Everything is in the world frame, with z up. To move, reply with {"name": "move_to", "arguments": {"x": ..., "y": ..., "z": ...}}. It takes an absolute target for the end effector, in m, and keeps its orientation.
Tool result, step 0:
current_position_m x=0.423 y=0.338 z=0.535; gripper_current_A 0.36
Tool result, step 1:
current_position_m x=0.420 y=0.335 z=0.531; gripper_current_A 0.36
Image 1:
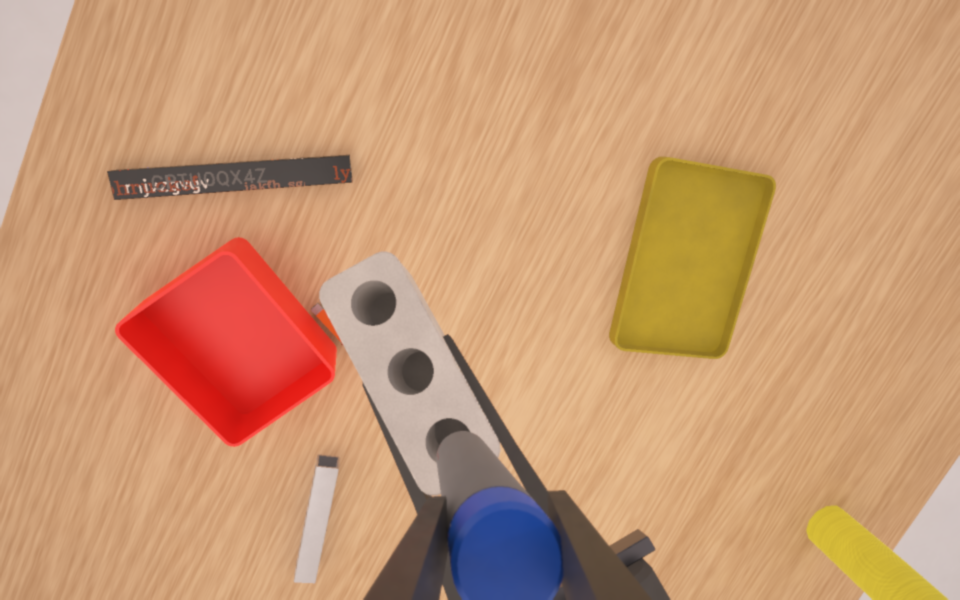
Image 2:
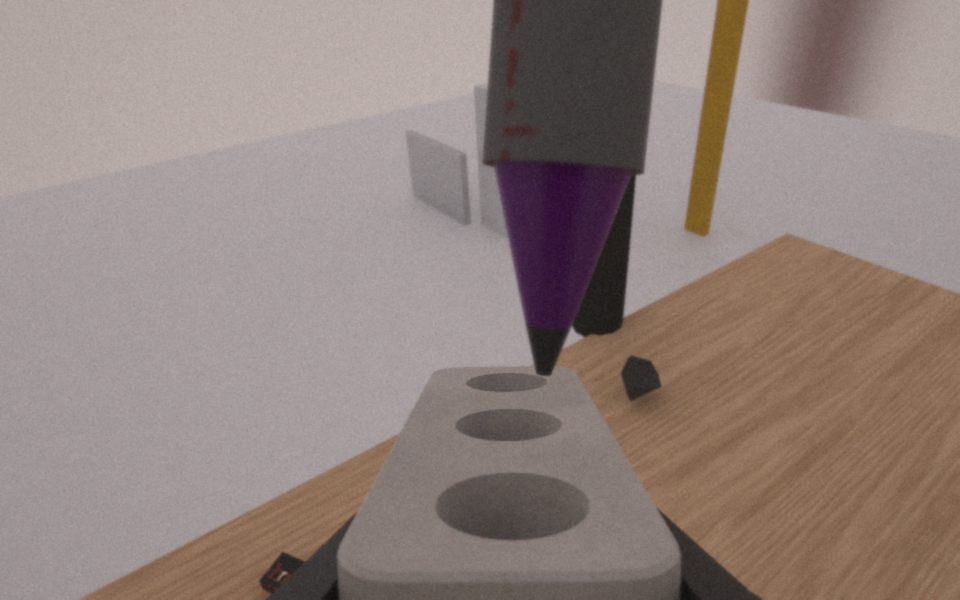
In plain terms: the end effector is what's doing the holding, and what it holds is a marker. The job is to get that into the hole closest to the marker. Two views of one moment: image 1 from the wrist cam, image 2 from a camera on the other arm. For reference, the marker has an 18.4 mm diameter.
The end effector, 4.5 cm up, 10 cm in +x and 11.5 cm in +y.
{"name": "move_to", "arguments": {"x": 0.520, "y": 0.450, "z": 0.576}}
